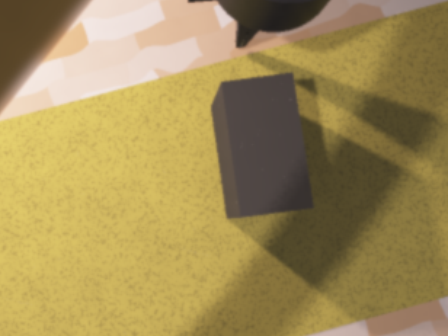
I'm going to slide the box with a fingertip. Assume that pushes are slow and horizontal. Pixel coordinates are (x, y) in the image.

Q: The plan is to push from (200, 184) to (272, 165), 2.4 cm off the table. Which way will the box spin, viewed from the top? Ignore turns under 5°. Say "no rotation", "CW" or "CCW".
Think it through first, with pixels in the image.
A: In the image, it goes mostly right.
The center of mass is at (256, 151).
The push's line passes below the center of mass.
Pushing right, below the center of mass, turns it counterclockwise.
Answer: CCW
